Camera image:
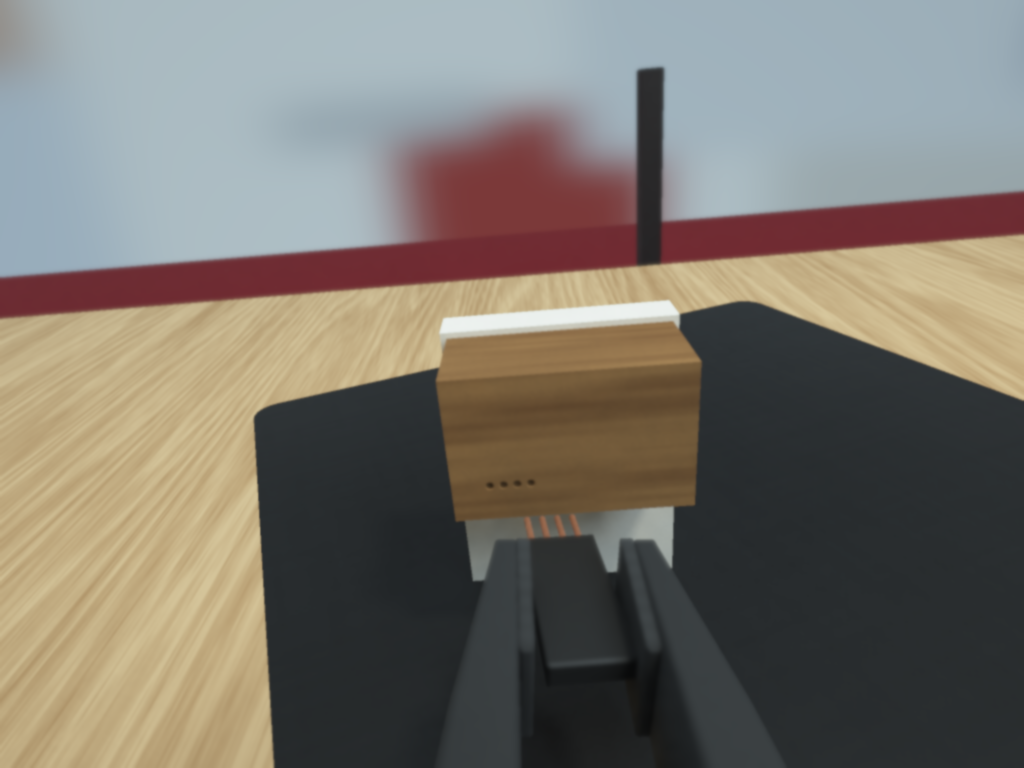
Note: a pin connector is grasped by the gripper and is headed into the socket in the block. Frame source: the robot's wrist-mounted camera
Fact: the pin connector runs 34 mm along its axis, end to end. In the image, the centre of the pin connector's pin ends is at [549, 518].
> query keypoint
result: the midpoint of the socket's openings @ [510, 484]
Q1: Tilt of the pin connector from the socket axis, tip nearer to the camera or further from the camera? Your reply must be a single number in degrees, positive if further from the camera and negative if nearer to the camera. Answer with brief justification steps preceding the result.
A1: If it were straight, the pin connector would be seen about 37° from end-on
It's seen about 34° from end-on
Its rear end leans 37 - 34 = 3° nearer to the camera, so its tip points further from the camera
Answer: 3
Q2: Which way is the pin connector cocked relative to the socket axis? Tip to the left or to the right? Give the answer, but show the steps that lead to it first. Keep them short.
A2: Tip at [549, 518]
30 mm back along its center line: [587, 650]
If it were straight, that would be at [563, 662]
The difference has a component of 24.4 px to the right
At about 7.98 px/mm, that's 24.4 / 7.98 = 3.1 mm
Its rear end leans asin(3.1 / 30) = 6° that way, so its tip points to the left
Answer: Left
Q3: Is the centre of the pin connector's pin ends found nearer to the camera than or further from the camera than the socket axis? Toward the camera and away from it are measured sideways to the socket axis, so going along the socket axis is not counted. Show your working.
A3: Tip at [549, 518], socket at [510, 484]
Gap along the axis ≈ 11.5 mm
Pushed straight in, it lands at [545, 480]
Its miss has a component of 2.9 px nearer to the camera
Scale that way ≈ 4.58 px/mm
Offset = 2.9 / 4.58 = 0.6 mm
Answer: Nearer
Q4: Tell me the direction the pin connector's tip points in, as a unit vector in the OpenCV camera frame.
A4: [-0.10, -0.37, 0.92]
